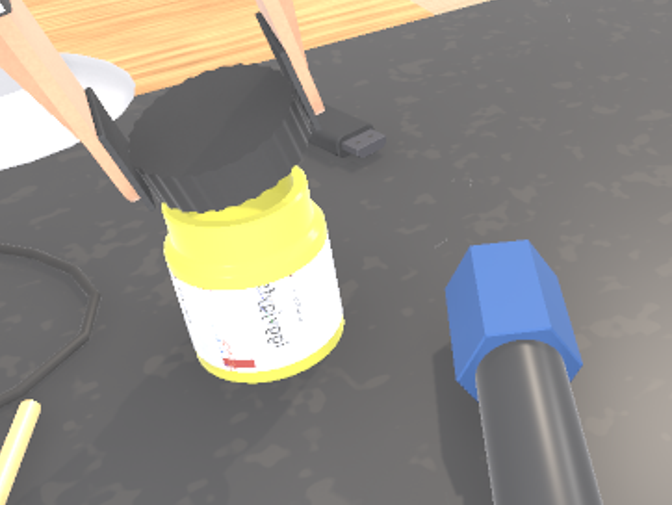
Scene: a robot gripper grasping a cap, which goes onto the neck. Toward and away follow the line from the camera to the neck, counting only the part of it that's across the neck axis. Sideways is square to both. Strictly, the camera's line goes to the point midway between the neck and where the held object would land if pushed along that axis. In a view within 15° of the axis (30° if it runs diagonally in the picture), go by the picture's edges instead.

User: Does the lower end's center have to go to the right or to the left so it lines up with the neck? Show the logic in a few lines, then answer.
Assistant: Lower end at [231, 152], neck at [234, 189]
Gap along the axis ≈ 11.2 mm
Pushed straight on, it lands at [240, 191]
Its miss has a component of 5.4 px to the right
Scale that way ≈ 4.13 px/mm
Offset = 5.4 / 4.13 = 1.3 mm
Answer: left
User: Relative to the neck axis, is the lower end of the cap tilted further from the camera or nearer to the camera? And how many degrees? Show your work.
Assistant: Lower end at [231, 152]
10 mm back along its center line: [213, 121]
If it were straight, that would be at [221, 115]
The difference has a component of 2.6 px nearer to the camera
At about 1.81 px/mm, that's 2.6 / 1.81 = 1.4 mm
Its upper end leans asin(1.4 / 10) = 8° that way, so its lower end points further from the camera
Answer: further, 8°
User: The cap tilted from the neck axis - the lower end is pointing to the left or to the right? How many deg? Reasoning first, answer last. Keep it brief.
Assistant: Lower end at [231, 152]
10 mm back along its center line: [213, 121]
If it were straight, that would be at [221, 115]
The difference has a component of 9.9 px to the left
At about 4.4 px/mm, that's 9.9 / 4.4 = 2.2 mm
Its upper end leans asin(2.2 / 10) = 13° that way, so its lower end points to the right
Answer: right, 13°
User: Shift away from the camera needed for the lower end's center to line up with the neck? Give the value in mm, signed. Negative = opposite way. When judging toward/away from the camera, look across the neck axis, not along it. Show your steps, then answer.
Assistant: Lower end at [231, 152], neck at [234, 189]
Gap along the axis ≈ 11.2 mm
Pushed straight on, it lands at [240, 191]
Its miss has a component of 3.9 px nearer to the camera
Scale that way ≈ 1.96 px/mm
Offset = 3.9 / 1.96 = 2.0 mm
Answer: 2.0
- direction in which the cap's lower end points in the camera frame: [0.19, 0.66, 0.73]
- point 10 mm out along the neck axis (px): [225, 154]
